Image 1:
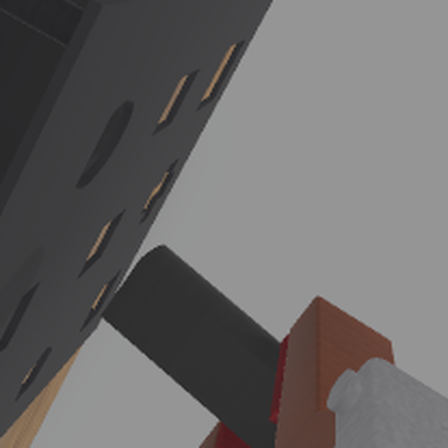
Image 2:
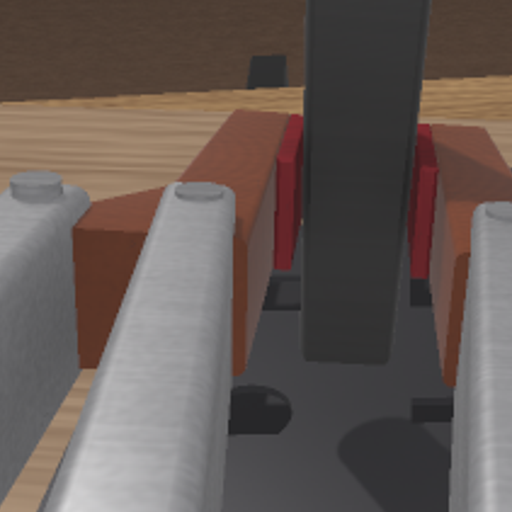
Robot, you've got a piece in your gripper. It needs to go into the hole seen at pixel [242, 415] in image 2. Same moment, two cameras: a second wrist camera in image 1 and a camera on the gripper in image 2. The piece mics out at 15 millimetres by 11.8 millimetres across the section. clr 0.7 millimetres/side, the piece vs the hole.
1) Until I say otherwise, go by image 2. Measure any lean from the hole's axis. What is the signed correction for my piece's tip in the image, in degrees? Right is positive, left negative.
4°

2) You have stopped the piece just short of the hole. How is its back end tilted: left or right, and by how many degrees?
Right, 4°

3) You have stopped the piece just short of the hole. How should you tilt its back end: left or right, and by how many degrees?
Left, 4°

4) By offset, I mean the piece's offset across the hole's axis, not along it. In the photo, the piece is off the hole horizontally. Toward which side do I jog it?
The left side

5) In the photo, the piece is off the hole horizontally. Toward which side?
The right side

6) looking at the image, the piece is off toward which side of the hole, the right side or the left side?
the right side

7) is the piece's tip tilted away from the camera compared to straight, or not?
yes
